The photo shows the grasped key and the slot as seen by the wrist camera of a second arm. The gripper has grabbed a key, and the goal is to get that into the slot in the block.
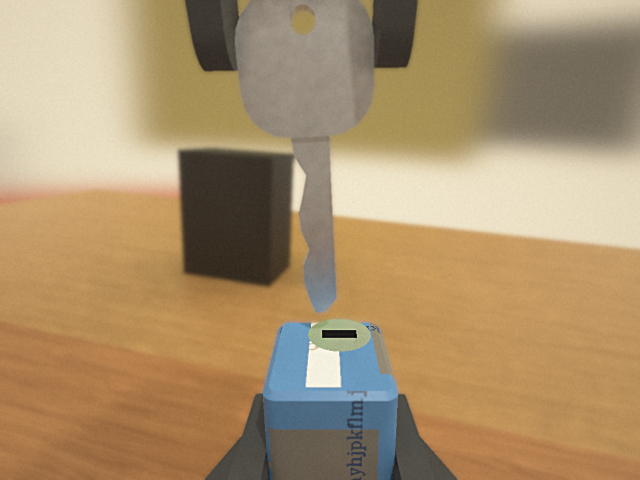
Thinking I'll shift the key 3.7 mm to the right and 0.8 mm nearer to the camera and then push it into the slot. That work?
Not yet. Swing the key's tail end 2 deg to the right and 3 deg further from the camera, pivoting on its leading end. Then make that move, and guide it straight in.
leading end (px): (320, 308)
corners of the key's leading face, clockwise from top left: (316, 305), (325, 305), (325, 312), (315, 312)
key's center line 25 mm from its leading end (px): (313, 184)
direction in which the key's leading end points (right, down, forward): [0.05, 0.94, 0.32]
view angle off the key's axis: 61 deg
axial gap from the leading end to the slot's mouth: 5.2 mm
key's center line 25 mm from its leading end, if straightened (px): (318, 183)
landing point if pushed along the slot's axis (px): (321, 332)
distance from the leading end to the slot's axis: 3.8 mm
